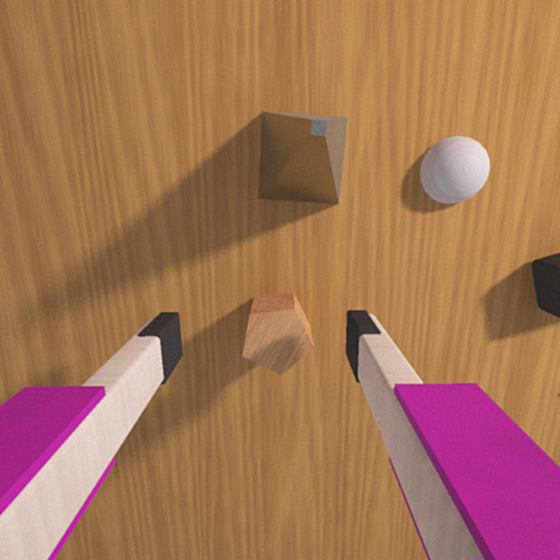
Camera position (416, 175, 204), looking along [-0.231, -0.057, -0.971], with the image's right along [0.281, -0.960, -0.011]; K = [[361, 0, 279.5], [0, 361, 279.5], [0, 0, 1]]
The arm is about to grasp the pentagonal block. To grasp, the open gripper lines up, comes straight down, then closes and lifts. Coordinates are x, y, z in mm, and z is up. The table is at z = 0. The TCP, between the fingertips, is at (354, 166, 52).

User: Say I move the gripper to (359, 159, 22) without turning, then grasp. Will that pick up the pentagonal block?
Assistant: Yes

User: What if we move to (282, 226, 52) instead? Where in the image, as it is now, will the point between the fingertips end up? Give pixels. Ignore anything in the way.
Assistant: (104, 433)

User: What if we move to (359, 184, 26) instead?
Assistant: (235, 296)
